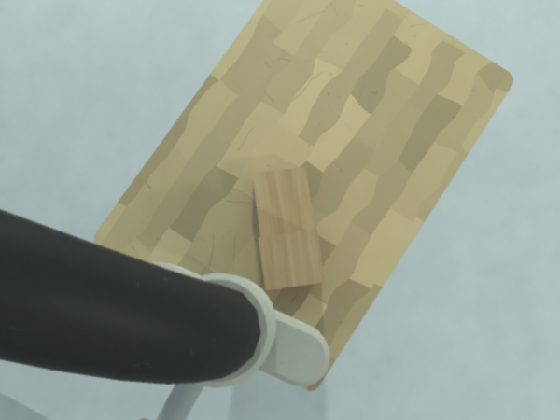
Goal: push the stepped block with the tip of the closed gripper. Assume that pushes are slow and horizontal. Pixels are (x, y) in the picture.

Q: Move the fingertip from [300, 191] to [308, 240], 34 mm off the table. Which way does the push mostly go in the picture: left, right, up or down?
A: down

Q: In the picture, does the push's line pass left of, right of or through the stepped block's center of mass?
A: Right of it

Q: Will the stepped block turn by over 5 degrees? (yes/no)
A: yes
